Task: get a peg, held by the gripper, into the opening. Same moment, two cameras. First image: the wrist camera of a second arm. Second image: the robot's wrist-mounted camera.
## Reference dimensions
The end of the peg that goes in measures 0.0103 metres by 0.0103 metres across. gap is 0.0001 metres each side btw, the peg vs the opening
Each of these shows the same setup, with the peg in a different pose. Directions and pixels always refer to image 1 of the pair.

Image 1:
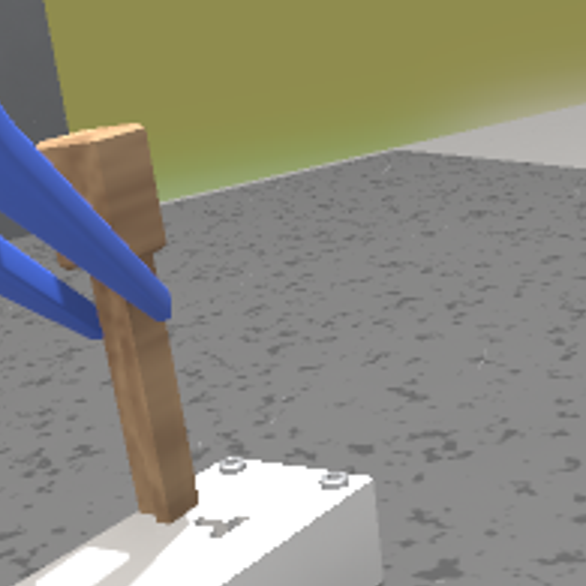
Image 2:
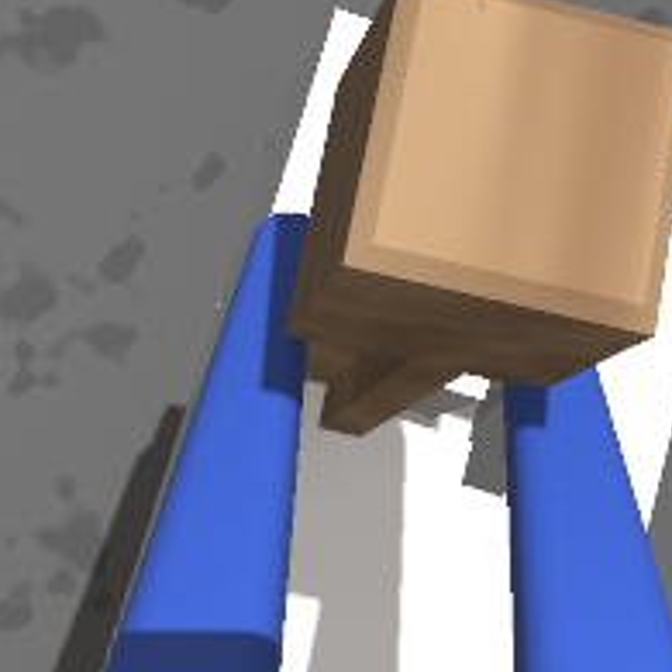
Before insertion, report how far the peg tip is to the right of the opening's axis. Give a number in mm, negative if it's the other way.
-9.2
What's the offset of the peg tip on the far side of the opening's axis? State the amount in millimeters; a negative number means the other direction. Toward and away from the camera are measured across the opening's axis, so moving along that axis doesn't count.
9.3
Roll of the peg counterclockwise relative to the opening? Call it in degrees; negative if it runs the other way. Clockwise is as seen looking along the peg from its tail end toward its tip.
5
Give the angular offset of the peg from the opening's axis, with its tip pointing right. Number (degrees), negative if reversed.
1
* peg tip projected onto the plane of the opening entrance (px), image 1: (165, 513)
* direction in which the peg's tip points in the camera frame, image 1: [0.17, 0.90, 0.39]

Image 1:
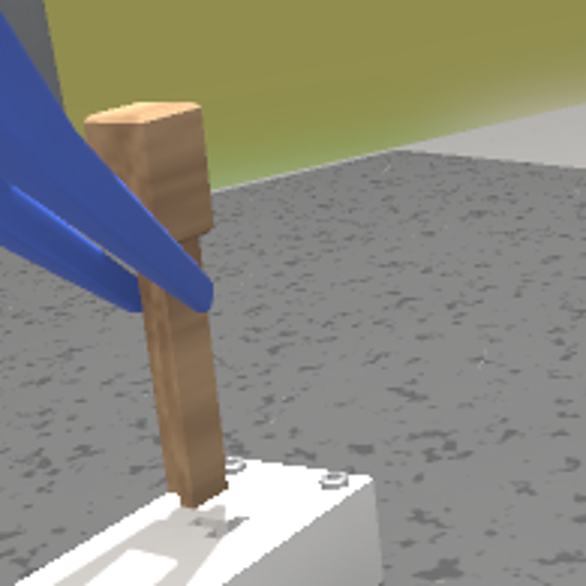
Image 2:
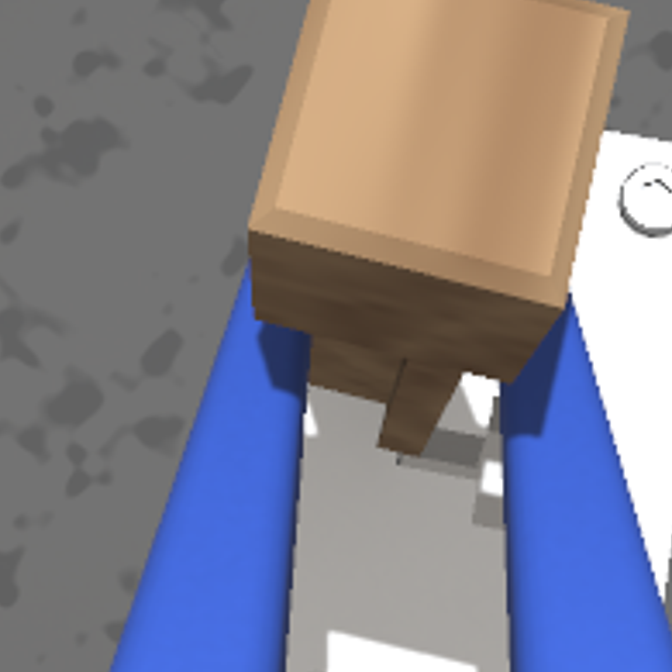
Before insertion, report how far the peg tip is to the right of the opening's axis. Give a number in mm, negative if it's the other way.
-3.3
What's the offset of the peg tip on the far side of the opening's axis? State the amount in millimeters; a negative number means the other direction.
8.6
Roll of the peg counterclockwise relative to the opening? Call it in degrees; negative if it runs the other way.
-3
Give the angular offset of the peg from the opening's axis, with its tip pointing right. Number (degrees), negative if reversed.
-2
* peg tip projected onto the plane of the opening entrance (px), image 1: (195, 509)
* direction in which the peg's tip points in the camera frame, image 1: [0.12, 0.88, 0.46]

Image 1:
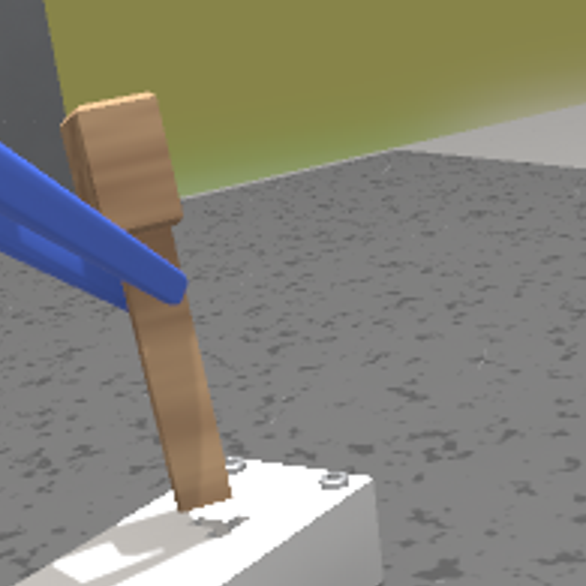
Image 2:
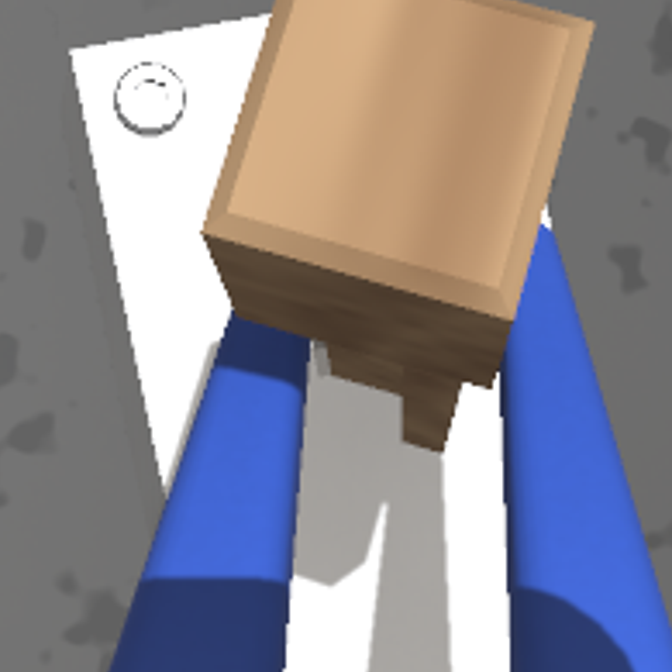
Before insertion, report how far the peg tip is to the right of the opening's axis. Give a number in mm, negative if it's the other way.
-2.1
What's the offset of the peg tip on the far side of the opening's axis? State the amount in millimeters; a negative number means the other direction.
-2.4
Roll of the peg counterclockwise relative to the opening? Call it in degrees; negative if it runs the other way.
-30
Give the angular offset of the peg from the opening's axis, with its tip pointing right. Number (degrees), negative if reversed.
4
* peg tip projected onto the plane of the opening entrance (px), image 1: (204, 530)
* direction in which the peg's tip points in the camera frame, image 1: [0.23, 0.95, 0.23]

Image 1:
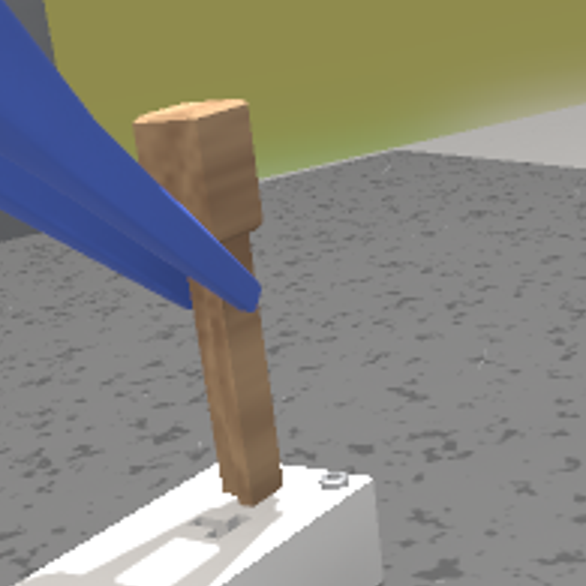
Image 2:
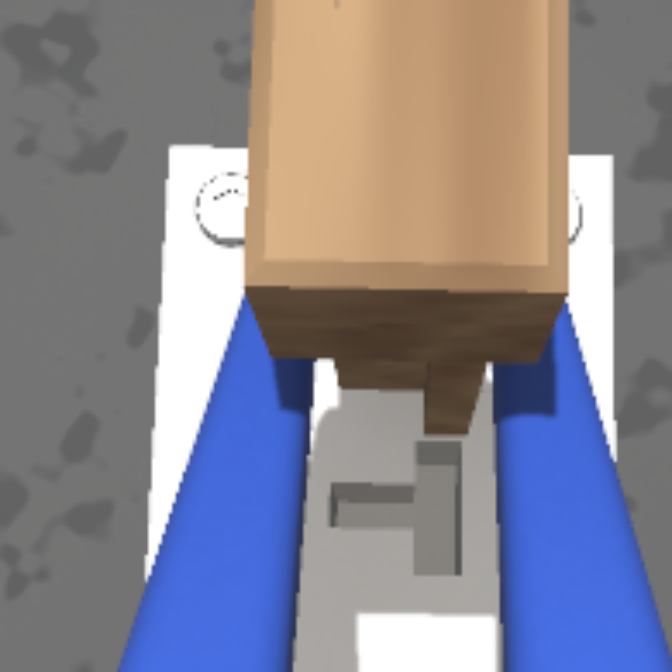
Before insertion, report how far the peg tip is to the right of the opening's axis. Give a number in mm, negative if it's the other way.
7.3
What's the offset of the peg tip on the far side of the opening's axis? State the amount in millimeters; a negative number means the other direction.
7.6
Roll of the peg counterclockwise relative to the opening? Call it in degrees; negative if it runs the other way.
0
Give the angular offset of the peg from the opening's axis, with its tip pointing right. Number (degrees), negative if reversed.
0
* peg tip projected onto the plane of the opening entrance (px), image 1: (249, 502)
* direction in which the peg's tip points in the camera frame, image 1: [0.16, 0.89, 0.43]

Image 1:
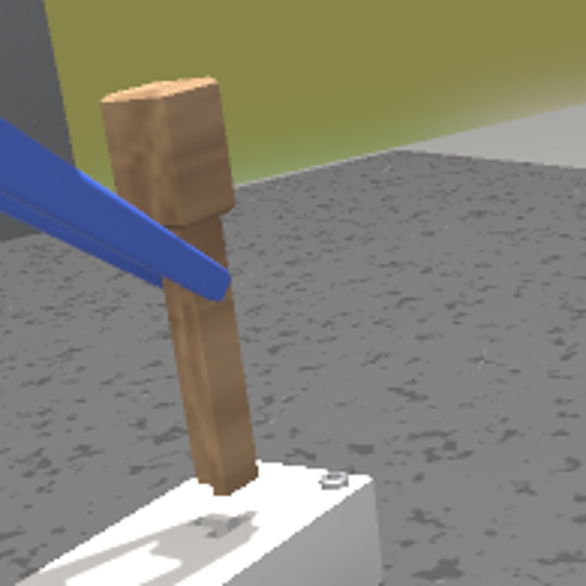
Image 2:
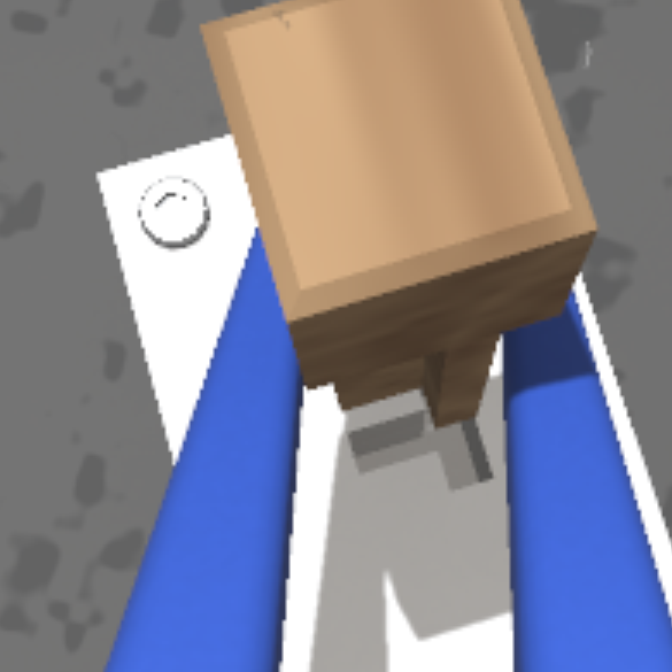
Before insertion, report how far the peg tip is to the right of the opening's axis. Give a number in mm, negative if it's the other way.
2.7
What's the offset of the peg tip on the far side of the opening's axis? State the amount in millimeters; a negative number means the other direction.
3.3
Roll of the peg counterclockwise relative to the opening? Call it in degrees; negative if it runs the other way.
0
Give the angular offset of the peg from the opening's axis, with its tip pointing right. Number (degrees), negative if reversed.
0
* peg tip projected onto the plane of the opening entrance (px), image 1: (227, 515)
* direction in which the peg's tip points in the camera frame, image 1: [0.16, 0.89, 0.43]
